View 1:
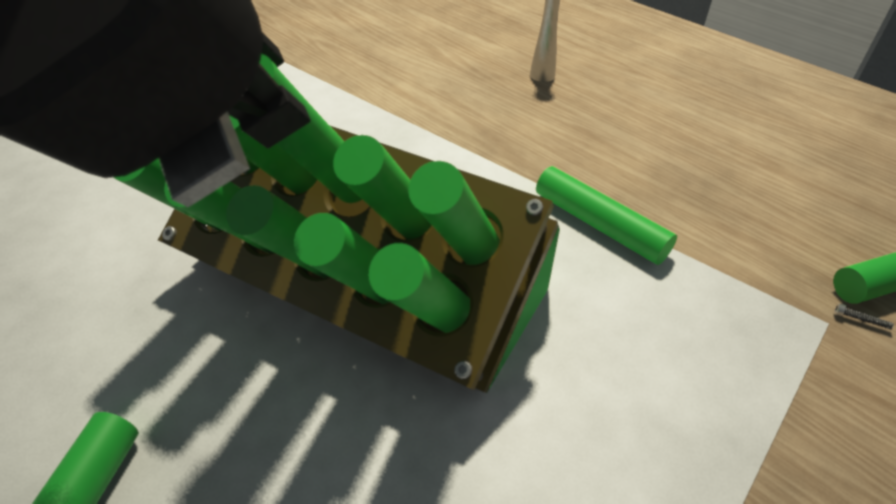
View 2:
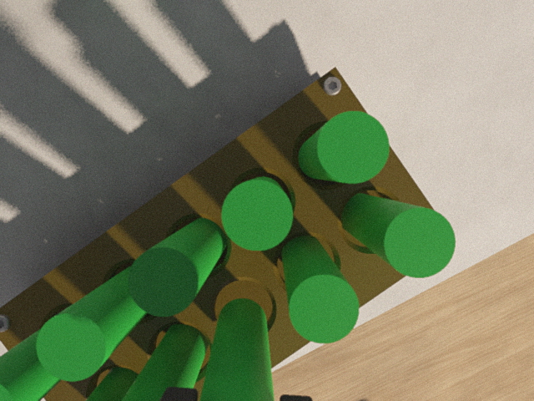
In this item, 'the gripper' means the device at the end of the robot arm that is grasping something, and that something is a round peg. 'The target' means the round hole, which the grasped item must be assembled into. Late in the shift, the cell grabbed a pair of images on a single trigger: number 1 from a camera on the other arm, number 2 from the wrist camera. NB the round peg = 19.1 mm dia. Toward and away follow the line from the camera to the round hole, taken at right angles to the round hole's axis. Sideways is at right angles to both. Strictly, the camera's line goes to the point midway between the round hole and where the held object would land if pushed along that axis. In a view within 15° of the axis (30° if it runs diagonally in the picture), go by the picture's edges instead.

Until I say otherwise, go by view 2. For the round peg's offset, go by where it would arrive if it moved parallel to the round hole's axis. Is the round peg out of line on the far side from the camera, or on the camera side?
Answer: On the far side from the camera, 3.5 mm.
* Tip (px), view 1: (353, 183)
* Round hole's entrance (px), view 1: (350, 190)
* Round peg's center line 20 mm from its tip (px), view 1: (334, 164)
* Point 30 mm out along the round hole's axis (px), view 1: (321, 164)
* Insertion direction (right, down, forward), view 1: [0.25, 0.27, 0.93]
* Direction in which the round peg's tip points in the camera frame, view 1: [0.27, 0.30, 0.91]
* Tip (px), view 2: (242, 321)
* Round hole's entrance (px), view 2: (243, 310)
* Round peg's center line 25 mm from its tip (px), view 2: (240, 346)
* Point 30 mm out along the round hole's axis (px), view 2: (237, 337)
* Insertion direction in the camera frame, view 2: [0.01, -0.06, 1.00]
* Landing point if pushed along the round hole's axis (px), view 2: (242, 318)
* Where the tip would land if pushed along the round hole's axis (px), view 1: (357, 186)
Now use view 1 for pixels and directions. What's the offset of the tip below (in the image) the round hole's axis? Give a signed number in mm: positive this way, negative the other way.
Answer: -3.3
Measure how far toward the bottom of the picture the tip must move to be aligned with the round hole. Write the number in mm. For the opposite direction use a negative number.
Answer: 3.3
